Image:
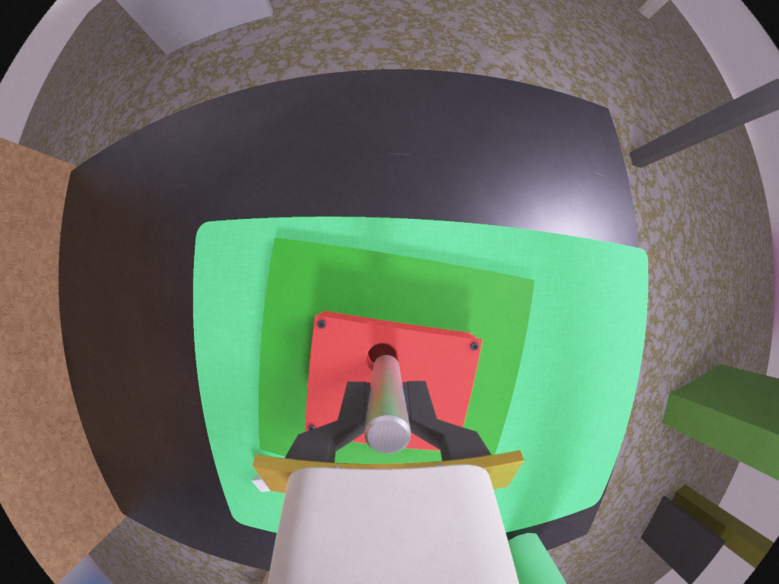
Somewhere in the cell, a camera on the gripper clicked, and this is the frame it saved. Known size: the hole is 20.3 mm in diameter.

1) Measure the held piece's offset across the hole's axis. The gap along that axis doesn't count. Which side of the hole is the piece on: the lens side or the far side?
the far side
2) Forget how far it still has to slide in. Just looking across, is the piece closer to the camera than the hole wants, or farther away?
farther away
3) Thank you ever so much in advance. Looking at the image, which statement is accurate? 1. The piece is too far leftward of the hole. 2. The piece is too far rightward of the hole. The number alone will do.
2
